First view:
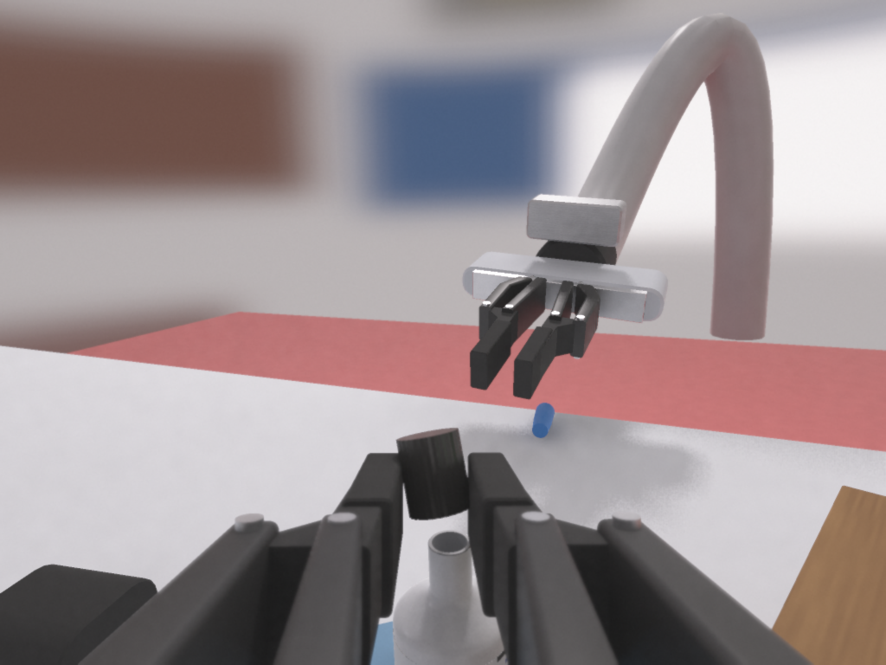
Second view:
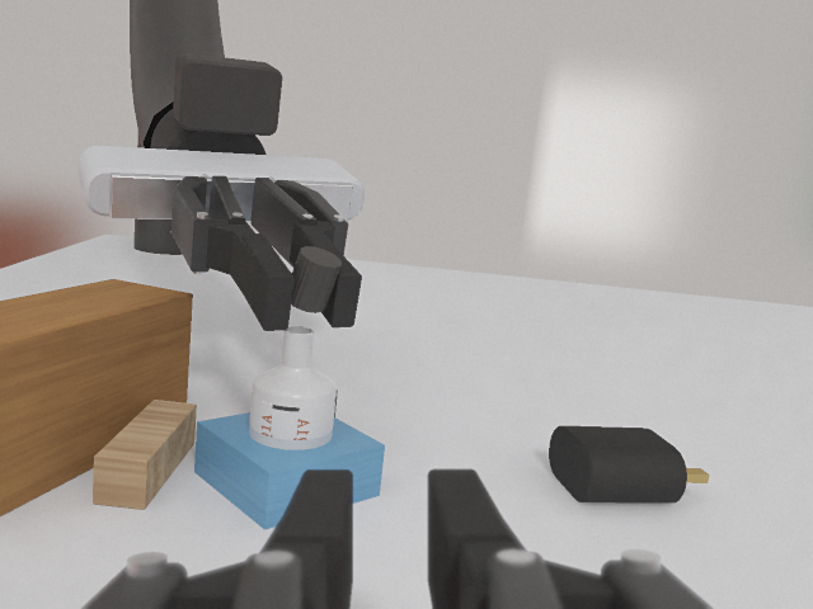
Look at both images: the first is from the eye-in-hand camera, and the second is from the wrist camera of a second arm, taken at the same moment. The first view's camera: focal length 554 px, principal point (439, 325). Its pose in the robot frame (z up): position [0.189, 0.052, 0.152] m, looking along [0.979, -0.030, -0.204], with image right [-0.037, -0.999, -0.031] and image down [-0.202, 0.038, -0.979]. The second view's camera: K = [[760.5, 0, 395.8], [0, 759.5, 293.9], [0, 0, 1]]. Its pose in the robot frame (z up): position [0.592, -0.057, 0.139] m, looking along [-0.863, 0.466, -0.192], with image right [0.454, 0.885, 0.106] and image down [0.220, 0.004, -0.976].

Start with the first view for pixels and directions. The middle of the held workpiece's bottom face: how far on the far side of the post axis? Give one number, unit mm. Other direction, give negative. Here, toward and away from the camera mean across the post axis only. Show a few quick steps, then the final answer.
The first view: leading end at (440, 510), post at (449, 541)
The second view: leading end at (304, 301), post at (299, 330)
Let g be the gap along the axis, d the offset away from the first view's camera, and s the offset to the right in the first view
s ≈ -2.1 mm
In the first view it looks 7.6 mm out along the axis: 0.84 g + 0.55 d = 7.6
In the second view it looks 11.2 mm out along the axis: 0.97 g - 0.24 d - 0.08 s = 11.2
Solving: g = 10.7 mm, d = -2.6 mm
Answer: -2.6
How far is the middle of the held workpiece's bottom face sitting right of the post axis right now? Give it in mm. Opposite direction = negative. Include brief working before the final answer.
Leading end at (440, 510), post at (449, 541)
Gap along the axis ≈ 10.8 mm
Pushed straight on, it lands at (442, 547)
Its miss has a component of 7.8 px left
Scale that way ≈ 3.75 px/mm
Offset = 7.8 / 3.75 = 2.1 mm
Answer: -2.1
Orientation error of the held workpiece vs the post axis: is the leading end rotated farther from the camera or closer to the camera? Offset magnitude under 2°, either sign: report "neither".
closer
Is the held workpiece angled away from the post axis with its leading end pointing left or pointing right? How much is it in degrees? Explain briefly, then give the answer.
Leading end at (440, 510)
10 mm back along its center line: (433, 471)
If it were straight, that would be at (439, 475)
The difference has a component of 5.7 px left
At about 3.85 px/mm, that's 5.7 / 3.85 = 1.5 mm
Its tail end leans asin(1.5 / 10) = 9° that way, so its leading end points right
Answer: right, 9°
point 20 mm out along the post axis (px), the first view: (447, 473)
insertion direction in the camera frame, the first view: [0.03, 0.98, 0.20]
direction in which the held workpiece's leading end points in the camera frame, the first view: [0.18, 0.98, -0.10]
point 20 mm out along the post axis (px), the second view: (303, 279)
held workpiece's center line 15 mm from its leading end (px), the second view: (317, 268)
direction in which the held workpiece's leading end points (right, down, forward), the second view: [-0.36, 0.85, 0.37]
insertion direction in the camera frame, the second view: [-0.11, 0.98, 0.19]
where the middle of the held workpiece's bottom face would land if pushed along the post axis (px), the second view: (302, 328)
